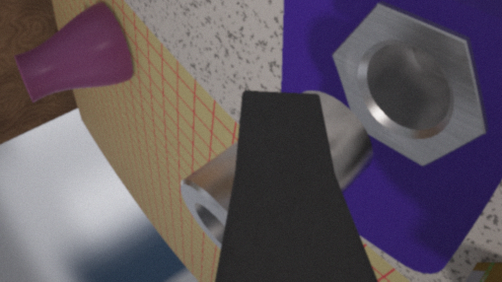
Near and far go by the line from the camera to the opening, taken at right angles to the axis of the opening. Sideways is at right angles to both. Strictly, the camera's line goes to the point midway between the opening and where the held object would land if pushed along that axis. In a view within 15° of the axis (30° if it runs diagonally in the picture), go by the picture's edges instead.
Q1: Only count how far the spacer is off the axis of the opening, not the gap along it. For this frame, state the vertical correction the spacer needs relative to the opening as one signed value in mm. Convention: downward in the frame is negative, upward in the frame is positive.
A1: -3.3 mm

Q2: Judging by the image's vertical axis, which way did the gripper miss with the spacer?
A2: Up

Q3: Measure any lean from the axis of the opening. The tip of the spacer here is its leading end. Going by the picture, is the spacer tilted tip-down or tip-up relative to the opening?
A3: tip-up

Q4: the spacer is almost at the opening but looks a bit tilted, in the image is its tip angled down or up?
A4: its tip is angled up.

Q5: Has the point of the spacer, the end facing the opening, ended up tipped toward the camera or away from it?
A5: Toward the camera

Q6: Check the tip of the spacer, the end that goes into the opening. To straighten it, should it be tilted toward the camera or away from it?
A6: Away from it

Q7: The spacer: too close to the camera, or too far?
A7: Too far

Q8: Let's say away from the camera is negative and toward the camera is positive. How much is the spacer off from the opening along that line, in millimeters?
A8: -2.5 mm

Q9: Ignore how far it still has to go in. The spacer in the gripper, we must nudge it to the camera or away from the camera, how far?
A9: To the camera, 2.5 mm.
